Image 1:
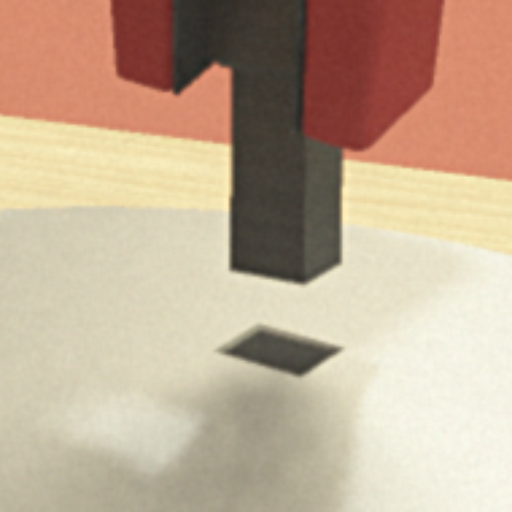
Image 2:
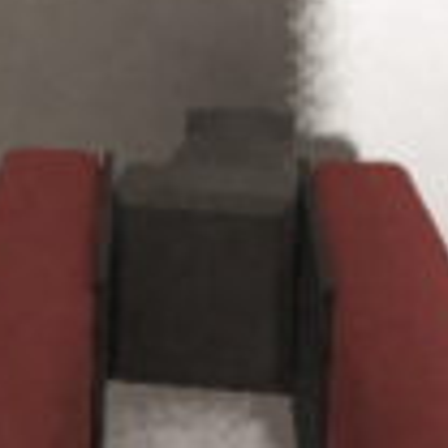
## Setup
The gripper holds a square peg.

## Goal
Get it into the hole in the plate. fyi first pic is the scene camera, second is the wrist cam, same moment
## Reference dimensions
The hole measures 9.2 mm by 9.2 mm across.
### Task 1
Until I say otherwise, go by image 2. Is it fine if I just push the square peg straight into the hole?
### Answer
Not yet. Swing the square peg's rear end 4° to the right, pivoting on its leading end. Then push it straight in.
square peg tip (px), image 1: [285, 267]
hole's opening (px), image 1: [279, 349]
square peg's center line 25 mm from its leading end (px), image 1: [287, 25]
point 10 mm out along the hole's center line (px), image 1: [286, 255]
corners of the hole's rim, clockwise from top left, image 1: [218, 351], [260, 325], [340, 348], [299, 374]
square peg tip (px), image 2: [237, 193]
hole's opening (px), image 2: [238, 170]
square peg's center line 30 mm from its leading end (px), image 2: [199, 288]
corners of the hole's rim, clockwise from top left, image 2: [185, 111], [293, 116], [291, 230], [182, 224]
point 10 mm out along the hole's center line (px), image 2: [237, 196]
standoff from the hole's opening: 8.7 mm
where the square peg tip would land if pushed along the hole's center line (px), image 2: [238, 170]
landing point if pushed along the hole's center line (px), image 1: [279, 349]
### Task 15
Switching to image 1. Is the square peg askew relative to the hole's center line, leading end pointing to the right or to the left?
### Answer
right
